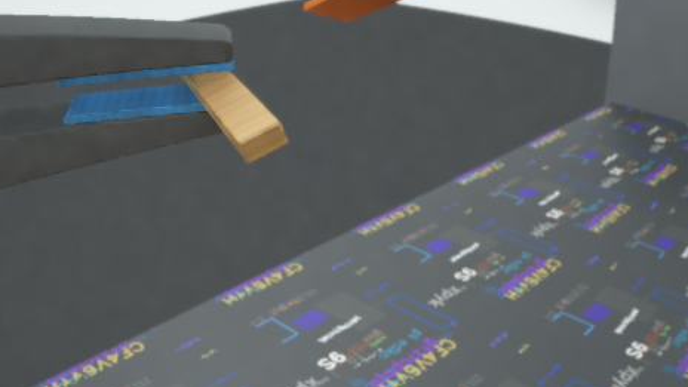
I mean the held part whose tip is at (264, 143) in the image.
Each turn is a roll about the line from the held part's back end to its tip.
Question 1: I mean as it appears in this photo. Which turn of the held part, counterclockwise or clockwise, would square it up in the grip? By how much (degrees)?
clockwise, 19.4°
